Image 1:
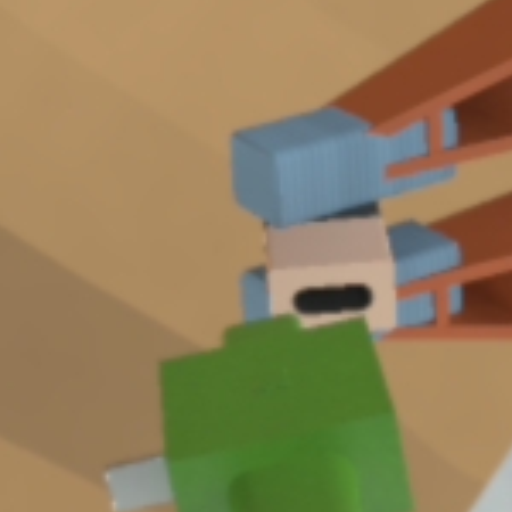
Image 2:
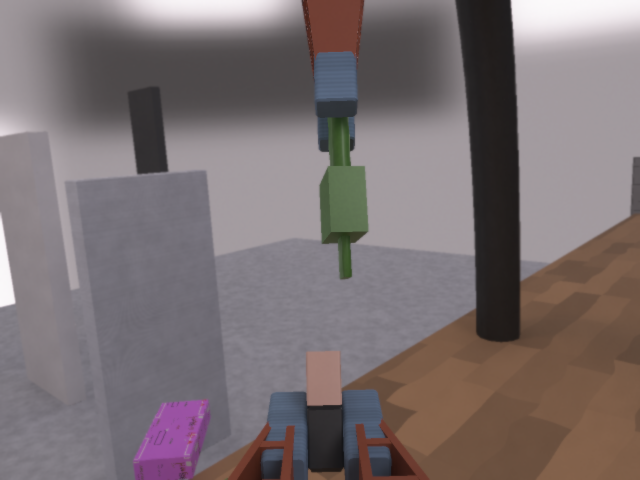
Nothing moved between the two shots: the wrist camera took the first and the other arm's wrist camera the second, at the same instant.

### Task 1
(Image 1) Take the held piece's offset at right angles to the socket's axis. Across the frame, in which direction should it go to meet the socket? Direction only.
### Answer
right

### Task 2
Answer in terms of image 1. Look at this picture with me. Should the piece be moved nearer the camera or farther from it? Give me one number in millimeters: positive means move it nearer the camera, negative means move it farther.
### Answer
-6 mm

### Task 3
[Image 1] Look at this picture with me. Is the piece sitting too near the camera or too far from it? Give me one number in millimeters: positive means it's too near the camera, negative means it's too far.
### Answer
+6 mm

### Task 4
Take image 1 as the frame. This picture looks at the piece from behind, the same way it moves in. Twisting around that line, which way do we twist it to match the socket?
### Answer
Clockwise.

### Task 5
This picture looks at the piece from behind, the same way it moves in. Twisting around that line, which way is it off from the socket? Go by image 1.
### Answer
Counterclockwise.

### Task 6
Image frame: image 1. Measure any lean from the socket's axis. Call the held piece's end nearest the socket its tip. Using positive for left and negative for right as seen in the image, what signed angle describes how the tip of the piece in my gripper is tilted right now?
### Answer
3.1°

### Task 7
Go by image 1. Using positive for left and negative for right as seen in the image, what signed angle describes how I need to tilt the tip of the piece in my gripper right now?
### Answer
-3.1°

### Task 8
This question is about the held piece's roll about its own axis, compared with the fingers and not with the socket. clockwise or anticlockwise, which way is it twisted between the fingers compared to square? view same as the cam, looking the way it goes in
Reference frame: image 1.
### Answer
anticlockwise
